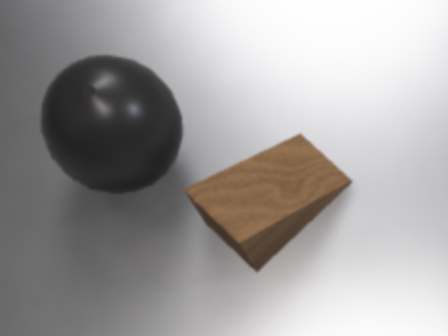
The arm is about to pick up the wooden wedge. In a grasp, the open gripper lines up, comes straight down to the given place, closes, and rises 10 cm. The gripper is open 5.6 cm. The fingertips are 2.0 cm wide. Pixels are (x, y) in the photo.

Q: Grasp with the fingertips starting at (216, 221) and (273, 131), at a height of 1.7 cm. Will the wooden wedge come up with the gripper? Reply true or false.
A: false
